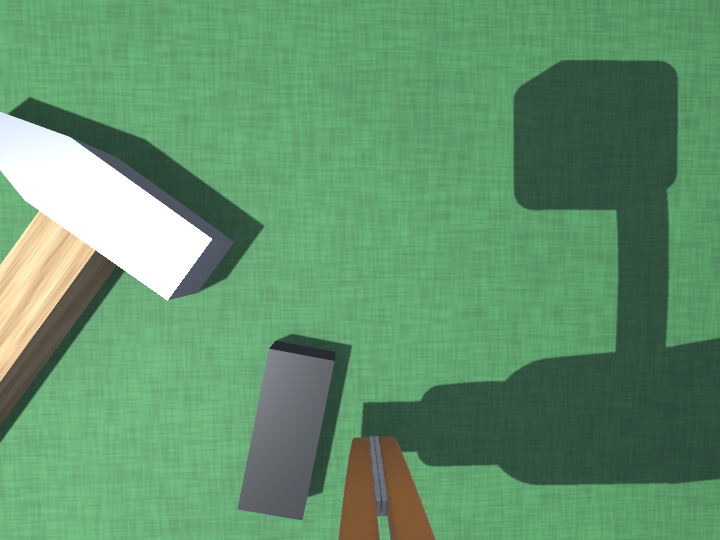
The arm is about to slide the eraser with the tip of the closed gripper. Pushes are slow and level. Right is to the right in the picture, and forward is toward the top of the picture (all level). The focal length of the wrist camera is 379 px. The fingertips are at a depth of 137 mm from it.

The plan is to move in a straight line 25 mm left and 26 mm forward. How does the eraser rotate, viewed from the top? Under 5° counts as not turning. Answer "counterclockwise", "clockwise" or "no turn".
counterclockwise

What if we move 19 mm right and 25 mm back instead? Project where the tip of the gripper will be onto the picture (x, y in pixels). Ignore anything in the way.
(424, 508)
